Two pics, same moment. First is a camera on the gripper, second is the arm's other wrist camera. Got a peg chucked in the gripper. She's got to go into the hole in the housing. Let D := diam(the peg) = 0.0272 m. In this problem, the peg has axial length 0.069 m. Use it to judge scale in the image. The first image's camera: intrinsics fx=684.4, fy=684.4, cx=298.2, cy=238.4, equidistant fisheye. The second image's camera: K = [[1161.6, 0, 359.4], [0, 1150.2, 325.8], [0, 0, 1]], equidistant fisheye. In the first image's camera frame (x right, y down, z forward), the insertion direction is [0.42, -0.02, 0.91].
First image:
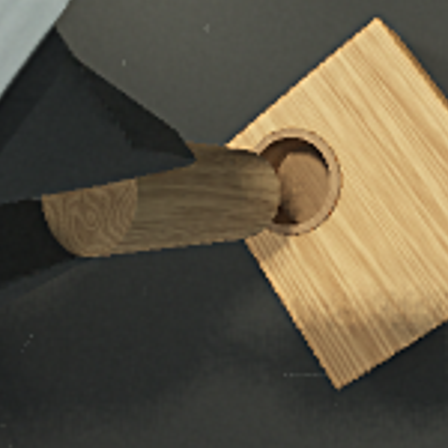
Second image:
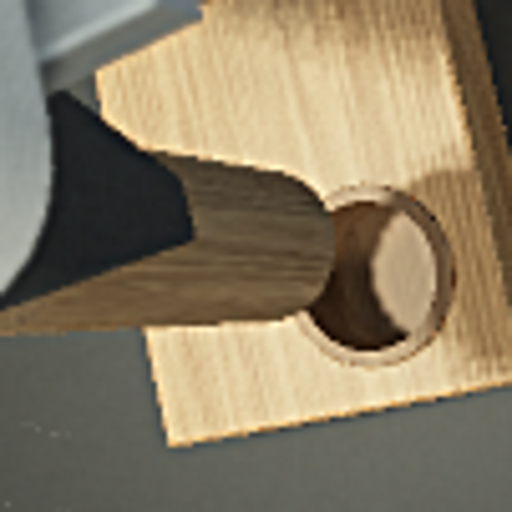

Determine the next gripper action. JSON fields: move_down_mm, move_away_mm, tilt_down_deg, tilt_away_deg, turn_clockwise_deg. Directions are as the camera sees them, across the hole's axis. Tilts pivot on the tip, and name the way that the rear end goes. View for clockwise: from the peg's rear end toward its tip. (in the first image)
{"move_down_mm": -5.9, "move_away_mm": 3.4, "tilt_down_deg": -2, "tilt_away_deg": 2, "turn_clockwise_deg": 0}
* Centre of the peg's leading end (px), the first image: [239, 193]
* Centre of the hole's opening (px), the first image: [288, 181]
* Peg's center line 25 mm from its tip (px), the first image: [195, 193]
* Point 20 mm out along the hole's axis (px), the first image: [262, 177]
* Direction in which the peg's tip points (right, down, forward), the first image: [0.39, -0.05, 0.92]
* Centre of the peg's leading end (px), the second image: [266, 246]
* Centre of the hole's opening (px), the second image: [364, 276]
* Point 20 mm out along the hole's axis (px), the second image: [320, 280]
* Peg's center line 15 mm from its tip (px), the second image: [220, 243]
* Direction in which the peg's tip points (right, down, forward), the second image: [0.44, -0.03, 0.90]
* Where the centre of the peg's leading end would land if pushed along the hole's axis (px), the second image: [364, 244]
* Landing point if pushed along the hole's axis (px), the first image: [295, 198]
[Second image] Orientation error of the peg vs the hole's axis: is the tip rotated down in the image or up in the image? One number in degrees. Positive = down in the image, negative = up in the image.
3
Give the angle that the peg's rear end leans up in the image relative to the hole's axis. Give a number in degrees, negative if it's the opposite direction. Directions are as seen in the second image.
3
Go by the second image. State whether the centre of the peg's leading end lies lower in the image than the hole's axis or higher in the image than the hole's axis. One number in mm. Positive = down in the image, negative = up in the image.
-6.8
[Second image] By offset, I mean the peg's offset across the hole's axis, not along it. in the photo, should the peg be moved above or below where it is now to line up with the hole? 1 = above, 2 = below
2
